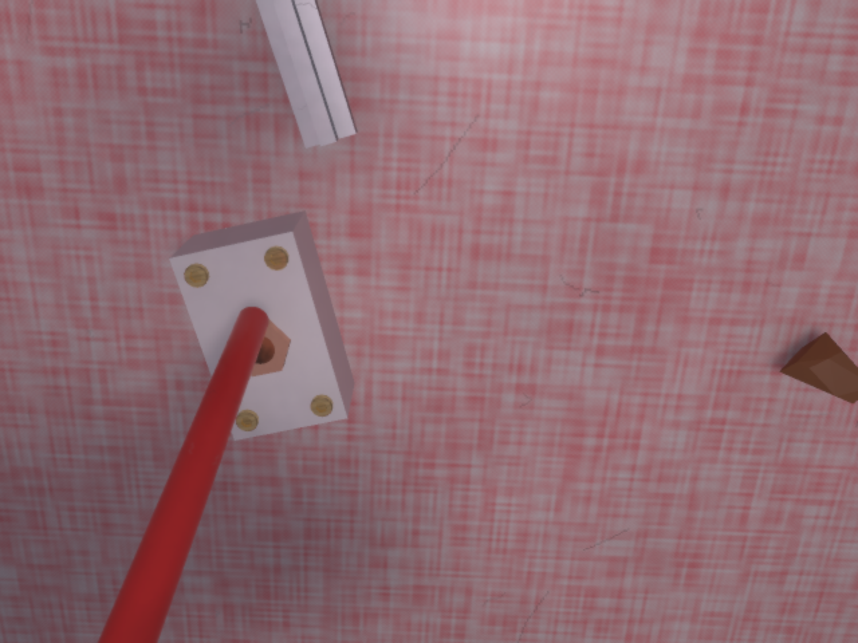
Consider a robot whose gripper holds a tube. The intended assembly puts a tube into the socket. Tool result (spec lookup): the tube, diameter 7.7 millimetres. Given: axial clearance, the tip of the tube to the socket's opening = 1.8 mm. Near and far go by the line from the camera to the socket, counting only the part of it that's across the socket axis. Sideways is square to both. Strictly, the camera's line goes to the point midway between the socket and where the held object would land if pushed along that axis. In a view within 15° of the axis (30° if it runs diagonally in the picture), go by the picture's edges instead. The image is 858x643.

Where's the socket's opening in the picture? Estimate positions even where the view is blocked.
[258, 349]
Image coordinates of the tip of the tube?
[253, 320]
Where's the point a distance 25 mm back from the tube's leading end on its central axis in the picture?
[232, 373]
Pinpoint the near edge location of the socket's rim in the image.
[265, 337]
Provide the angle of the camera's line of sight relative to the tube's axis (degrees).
30
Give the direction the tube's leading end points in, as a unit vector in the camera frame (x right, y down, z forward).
[-0.01, -0.47, 0.88]
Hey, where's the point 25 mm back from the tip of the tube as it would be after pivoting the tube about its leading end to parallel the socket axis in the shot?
[229, 362]
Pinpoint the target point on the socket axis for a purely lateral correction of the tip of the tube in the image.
[257, 352]
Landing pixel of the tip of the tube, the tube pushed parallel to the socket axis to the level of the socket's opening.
[254, 317]
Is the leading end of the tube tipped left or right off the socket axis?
left
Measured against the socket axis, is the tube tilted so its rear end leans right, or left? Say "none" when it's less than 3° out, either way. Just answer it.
right
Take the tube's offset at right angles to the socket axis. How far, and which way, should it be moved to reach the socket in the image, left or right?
4.6 mm right
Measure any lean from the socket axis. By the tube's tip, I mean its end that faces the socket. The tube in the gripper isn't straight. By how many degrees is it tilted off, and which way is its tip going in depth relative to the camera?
5°, tip toward the camera
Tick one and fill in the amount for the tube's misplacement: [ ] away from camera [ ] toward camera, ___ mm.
Toward camera, 7.5 mm
